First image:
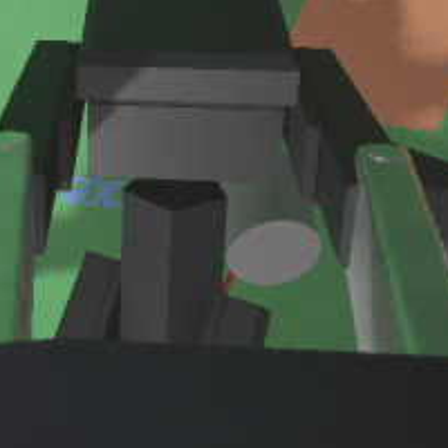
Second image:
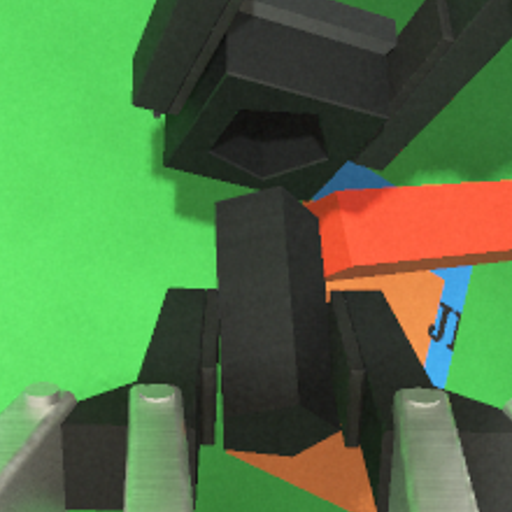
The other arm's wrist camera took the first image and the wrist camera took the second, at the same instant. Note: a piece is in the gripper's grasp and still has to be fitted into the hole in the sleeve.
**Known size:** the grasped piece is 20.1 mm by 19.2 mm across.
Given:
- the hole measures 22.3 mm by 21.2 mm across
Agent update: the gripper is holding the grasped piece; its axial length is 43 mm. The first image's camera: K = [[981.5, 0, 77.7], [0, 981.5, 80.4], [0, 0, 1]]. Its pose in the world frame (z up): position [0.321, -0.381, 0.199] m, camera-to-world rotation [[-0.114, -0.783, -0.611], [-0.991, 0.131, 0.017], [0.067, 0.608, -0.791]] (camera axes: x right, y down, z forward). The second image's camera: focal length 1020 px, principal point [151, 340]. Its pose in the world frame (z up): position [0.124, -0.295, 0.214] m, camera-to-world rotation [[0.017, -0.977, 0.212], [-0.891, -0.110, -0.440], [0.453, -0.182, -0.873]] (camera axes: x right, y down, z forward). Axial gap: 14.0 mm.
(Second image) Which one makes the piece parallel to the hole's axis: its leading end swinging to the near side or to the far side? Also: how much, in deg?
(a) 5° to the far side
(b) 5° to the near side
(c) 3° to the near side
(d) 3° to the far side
b
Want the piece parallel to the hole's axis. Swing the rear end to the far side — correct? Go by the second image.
yes
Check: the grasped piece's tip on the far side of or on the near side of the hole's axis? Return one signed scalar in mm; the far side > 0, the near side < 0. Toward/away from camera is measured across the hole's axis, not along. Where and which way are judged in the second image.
4
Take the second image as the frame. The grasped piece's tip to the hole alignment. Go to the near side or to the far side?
near side
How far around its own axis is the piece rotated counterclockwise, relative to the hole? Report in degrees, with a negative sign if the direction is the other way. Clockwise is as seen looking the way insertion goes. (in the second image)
24
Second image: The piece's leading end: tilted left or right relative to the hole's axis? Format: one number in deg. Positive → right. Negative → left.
-3
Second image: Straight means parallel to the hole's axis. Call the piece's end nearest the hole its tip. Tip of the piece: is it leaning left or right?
Left.
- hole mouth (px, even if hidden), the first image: [179, 135]
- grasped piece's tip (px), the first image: [176, 186]
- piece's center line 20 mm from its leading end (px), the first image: [172, 274]
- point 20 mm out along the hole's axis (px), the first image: [174, 225]
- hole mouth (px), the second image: [271, 144]
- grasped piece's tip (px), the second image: [261, 220]
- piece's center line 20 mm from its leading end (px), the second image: [267, 312]
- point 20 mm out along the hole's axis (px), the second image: [272, 236]
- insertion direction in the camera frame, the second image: [0.04, -0.91, 0.42]
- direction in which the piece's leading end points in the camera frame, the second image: [0.00, -0.86, 0.50]
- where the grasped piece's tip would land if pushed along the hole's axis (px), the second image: [261, 157]
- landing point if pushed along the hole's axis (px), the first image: [179, 123]
